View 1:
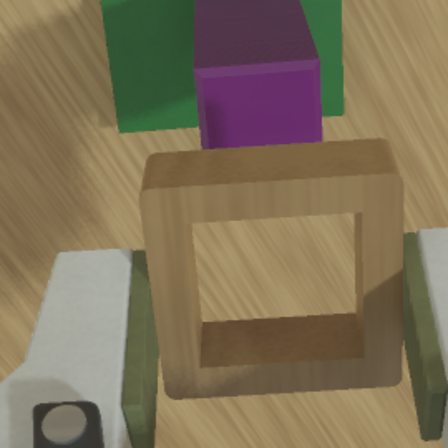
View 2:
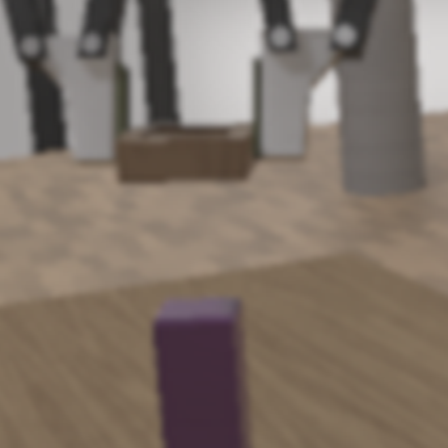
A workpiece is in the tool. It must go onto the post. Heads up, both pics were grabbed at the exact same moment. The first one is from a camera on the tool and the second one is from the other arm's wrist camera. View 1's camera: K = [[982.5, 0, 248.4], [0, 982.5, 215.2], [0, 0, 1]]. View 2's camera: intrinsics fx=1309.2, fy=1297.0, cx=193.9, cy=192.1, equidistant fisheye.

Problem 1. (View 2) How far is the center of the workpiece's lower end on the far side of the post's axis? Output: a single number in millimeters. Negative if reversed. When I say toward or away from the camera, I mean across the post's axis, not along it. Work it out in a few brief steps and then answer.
View 2: leading end at (190, 172), post at (197, 307)
View 1: leading end at (274, 251), post at (261, 125)
Let g be the gap along the axis, d the offset away from view 2's camera, and s the offset to the right in view 2
s ≈ 1.0 mm
In view 2 it looks 32.4 mm out along the axis: 0.97 g + 0.26 d = 32.4
In view 1 it looks 16.3 mm out along the axis: 0.38 g + 0.92 d + 0.07 s = 16.3
Solving: g = 32.2 mm, d = 4.3 mm
Final answer: 4.3
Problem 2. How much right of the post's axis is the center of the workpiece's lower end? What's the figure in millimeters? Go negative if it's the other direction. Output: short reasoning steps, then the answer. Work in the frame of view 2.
Leading end at (190, 172), post at (197, 307)
Gap along the axis ≈ 32.4 mm
Pushed straight on, it lands at (200, 302)
Its miss has a component of 4.0 px right
Scale that way ≈ 4.14 px/mm
Offset = 4.0 / 4.14 = 1.0 mm
Final answer: 1.0
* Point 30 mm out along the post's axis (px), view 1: (273, 212)
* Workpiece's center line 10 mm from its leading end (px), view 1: (277, 292)
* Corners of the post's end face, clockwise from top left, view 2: (167, 299), (236, 296), (228, 315), (156, 318)
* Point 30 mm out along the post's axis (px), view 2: (187, 185)
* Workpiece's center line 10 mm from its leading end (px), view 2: (188, 131)
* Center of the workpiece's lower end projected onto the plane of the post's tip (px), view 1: (261, 151)
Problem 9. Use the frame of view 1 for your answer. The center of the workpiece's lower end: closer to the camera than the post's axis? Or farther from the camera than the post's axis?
Farther
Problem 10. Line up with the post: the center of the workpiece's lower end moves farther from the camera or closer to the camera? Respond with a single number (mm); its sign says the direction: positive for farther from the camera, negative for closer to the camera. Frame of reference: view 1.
-4.4
